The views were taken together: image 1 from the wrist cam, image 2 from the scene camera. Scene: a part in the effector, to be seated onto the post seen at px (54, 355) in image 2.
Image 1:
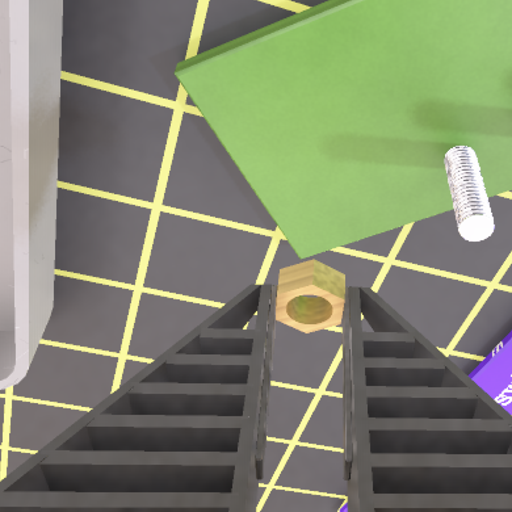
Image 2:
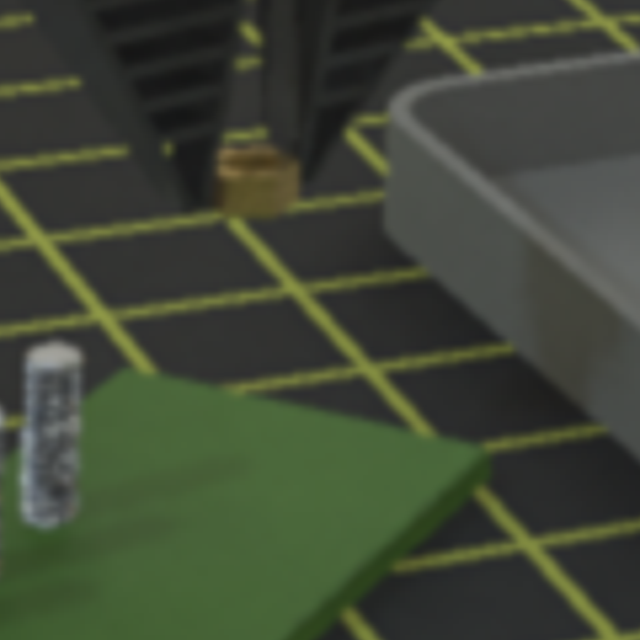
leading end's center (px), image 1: (311, 282)
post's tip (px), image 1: (476, 229)
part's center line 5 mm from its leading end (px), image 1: (309, 309)
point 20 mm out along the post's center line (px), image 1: (499, 325)
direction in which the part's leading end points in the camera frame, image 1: [-0.01, -0.65, 0.76]
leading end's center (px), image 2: (248, 204)
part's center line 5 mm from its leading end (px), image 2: (249, 163)
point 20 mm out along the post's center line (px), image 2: (60, 188)
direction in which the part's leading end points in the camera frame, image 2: [-0.08, 0.97, 0.22]
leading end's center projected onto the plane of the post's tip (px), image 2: (244, 293)
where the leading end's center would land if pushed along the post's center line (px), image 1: (313, 232)
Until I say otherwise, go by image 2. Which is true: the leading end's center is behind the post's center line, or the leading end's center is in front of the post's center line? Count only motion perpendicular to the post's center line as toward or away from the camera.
behind
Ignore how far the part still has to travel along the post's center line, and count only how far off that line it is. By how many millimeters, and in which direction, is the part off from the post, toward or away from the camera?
16.8 mm away from the camera
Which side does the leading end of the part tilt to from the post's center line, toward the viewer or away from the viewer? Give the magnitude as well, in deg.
3° toward
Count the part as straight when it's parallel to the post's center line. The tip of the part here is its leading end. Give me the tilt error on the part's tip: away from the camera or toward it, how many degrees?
Toward the camera, 3°
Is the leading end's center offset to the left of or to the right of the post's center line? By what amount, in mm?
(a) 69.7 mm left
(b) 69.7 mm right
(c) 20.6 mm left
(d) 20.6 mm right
d
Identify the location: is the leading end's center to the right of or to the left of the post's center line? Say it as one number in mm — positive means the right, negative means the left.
20.6
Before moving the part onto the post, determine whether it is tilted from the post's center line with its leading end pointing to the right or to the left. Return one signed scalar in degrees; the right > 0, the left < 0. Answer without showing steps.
0
